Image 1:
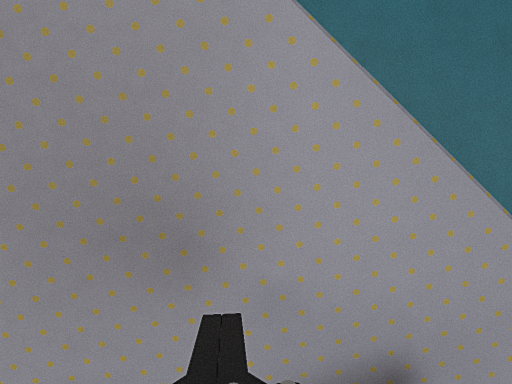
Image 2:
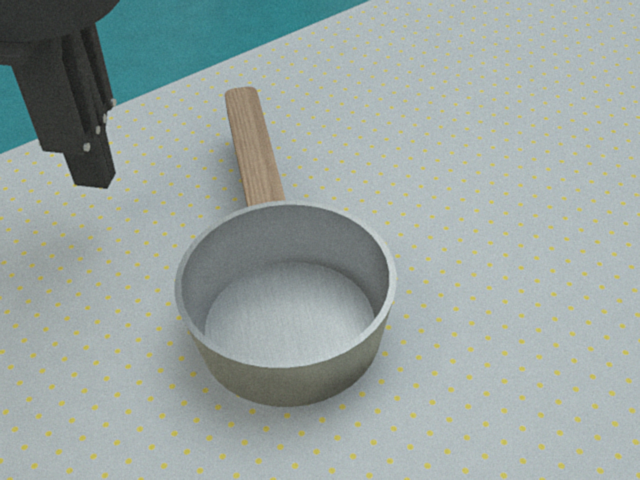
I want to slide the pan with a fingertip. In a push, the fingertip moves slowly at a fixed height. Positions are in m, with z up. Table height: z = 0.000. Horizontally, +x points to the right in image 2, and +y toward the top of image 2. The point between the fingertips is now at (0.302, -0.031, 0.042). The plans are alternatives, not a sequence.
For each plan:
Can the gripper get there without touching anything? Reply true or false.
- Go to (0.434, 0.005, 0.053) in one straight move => true
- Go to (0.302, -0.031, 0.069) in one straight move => true
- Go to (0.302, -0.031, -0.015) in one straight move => false
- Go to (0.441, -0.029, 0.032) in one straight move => false
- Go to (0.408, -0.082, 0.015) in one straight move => false
